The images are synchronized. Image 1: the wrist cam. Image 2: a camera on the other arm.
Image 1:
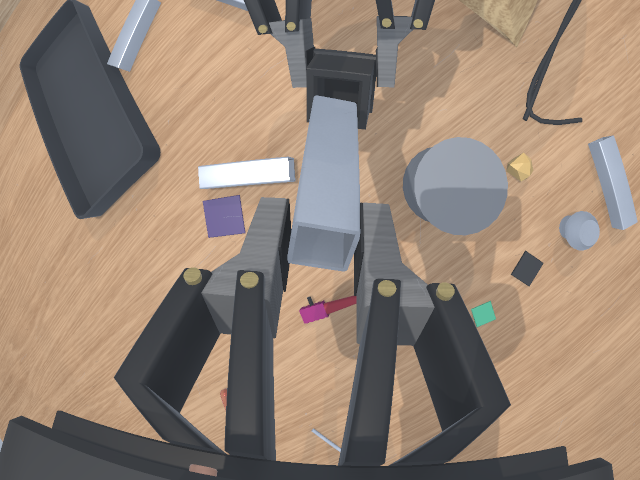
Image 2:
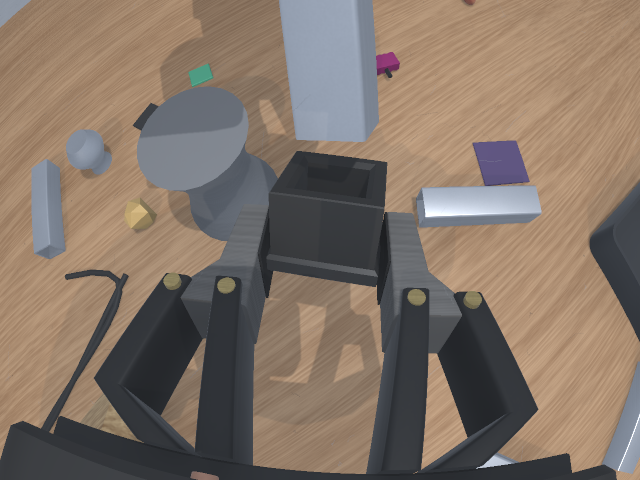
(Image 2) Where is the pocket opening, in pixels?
[334, 174]

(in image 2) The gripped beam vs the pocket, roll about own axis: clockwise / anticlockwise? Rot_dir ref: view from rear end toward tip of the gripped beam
clockwise

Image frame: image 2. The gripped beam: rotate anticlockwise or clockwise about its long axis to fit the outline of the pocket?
anticlockwise

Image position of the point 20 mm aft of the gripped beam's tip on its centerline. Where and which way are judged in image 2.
[333, 61]

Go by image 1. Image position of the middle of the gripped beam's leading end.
[331, 117]

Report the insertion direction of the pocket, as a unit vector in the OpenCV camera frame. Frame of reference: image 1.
[0.21, -0.72, 0.66]

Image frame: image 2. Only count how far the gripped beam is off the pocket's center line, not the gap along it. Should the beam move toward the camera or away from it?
toward

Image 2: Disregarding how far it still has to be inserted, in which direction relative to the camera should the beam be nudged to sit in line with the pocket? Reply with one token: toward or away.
toward

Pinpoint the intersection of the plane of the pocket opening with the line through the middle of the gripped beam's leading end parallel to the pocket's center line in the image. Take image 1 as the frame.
[336, 104]

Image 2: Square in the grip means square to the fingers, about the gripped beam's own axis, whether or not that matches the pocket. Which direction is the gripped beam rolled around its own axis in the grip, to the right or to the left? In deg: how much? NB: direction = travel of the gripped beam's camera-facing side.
9° left

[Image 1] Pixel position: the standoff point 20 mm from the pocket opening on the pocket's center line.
[329, 118]

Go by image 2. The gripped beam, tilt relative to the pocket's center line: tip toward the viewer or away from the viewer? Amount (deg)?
1° toward

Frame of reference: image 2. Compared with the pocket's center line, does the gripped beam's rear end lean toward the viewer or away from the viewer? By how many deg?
1° away

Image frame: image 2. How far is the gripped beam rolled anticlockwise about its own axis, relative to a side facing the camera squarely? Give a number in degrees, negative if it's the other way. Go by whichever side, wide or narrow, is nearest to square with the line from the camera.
-18

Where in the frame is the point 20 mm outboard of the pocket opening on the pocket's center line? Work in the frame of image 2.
[339, 110]

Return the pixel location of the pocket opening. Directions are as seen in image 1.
[337, 99]

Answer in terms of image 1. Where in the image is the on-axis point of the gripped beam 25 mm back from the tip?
[329, 146]

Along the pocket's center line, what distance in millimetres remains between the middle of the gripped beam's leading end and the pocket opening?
13.5 mm

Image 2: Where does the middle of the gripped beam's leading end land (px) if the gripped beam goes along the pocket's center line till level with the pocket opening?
[336, 171]

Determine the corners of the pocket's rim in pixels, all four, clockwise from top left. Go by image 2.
[308, 157], [370, 165], [365, 195], [292, 185]

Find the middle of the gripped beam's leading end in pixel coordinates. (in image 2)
[339, 129]

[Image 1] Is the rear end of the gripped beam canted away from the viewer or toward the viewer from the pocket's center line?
toward

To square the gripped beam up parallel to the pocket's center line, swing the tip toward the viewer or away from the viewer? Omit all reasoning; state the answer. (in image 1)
toward
